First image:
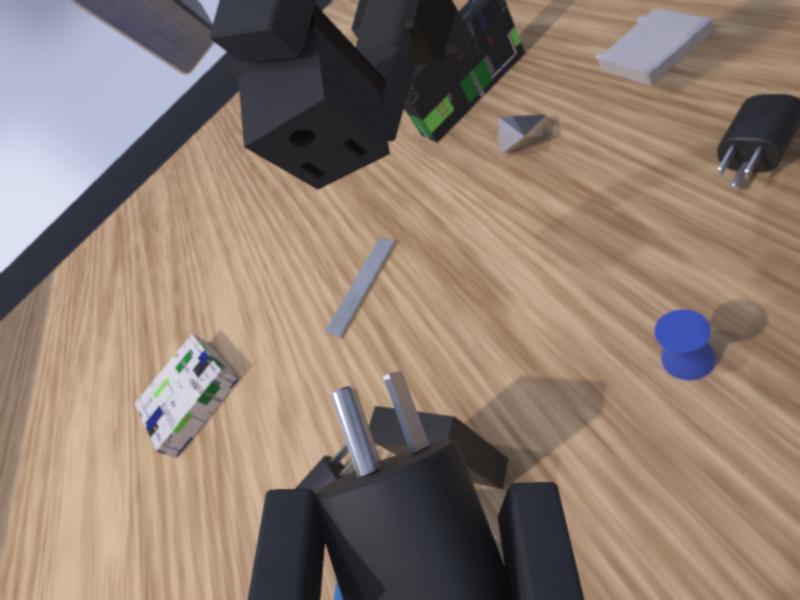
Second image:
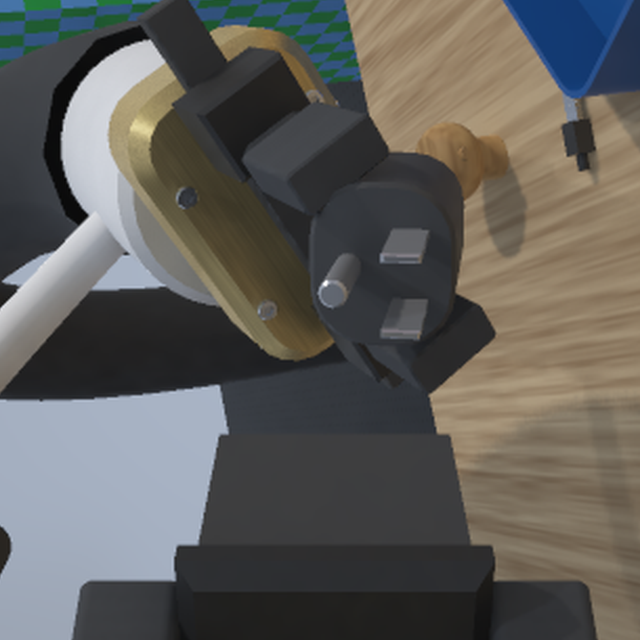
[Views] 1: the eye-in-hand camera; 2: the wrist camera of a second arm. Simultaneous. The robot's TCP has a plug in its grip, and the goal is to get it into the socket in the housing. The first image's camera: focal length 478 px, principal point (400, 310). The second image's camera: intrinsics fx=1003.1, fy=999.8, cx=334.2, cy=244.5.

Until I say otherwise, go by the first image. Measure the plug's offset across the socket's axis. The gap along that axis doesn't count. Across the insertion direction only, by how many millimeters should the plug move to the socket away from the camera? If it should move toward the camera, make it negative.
-6.0 mm
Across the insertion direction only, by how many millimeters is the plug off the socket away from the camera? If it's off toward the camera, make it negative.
+6.0 mm
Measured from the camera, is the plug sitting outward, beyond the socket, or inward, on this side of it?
Outward
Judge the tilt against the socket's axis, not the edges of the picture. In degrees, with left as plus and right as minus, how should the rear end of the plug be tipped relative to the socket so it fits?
+11°
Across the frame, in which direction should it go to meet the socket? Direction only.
left
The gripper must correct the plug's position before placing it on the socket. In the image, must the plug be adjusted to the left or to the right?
To the left
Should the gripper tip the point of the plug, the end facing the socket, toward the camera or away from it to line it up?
Away from it
